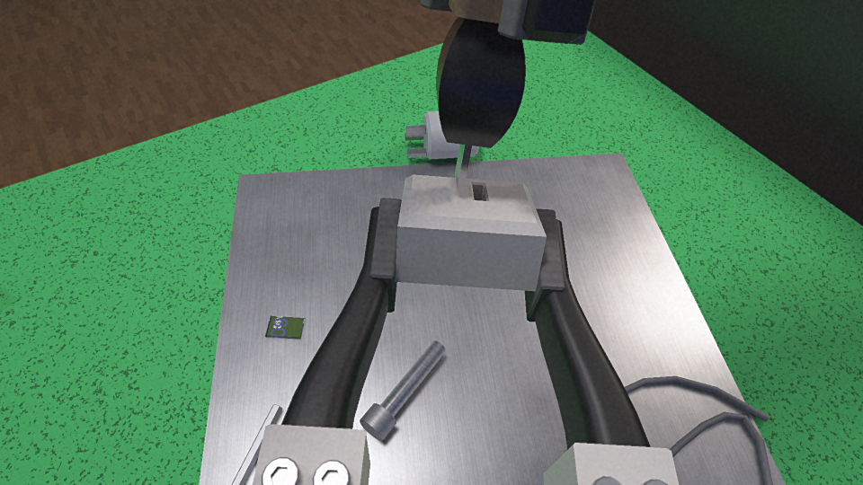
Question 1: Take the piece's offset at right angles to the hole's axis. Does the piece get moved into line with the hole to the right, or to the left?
right
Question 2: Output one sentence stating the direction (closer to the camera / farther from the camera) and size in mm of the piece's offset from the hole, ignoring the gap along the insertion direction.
The piece is 2.0 mm closer to the camera.
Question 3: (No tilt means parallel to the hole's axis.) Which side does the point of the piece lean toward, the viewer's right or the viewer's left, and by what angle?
The viewer's left, 4.0°
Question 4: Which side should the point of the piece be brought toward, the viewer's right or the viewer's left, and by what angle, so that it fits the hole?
The viewer's right, 4.0°
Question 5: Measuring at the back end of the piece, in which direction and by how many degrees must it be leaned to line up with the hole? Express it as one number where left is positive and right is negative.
+4.0°
